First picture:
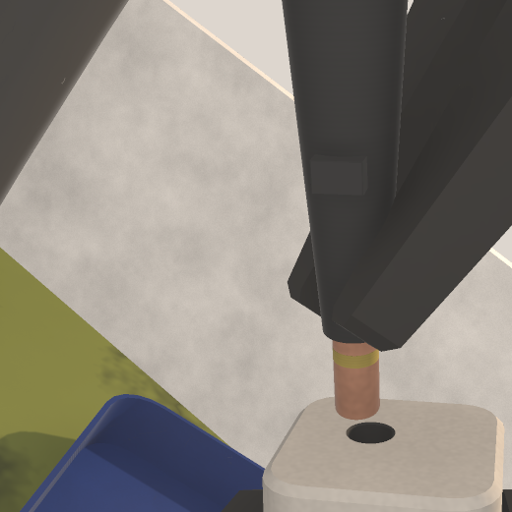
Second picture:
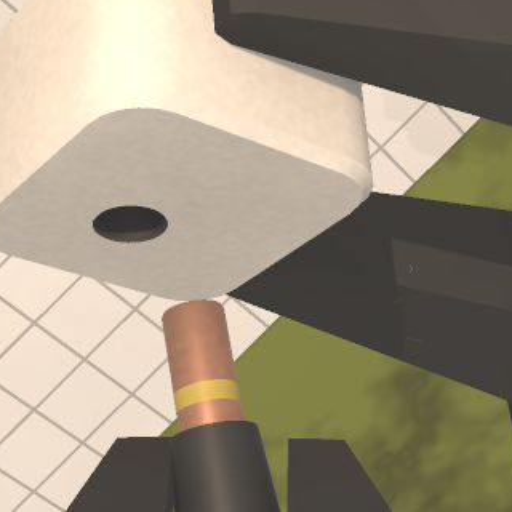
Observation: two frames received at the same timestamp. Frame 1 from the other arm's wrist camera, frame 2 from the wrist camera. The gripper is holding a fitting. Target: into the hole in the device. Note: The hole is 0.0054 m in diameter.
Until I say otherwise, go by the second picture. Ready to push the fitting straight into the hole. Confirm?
No. Swing the fitting's rear end 7.7° left and 4.9° to the near side, pivoting on its tip. Shift the fitting 4.7 mm left and 3.7 mm to the near side. Then guide it straight in.

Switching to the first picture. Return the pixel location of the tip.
(357, 407)

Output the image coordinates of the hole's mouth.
(370, 432)

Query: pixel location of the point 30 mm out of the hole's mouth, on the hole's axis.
(371, 179)

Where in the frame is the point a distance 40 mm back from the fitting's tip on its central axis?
(346, 32)

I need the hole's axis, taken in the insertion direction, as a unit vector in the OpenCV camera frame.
[-0.01, 0.98, 0.22]

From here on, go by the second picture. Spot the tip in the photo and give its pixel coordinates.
(192, 311)

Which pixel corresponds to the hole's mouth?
(130, 224)

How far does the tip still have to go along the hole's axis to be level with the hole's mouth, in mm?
5.7 mm

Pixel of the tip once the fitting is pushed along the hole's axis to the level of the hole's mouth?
(190, 246)

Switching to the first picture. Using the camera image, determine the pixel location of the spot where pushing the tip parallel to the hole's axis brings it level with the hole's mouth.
(357, 455)
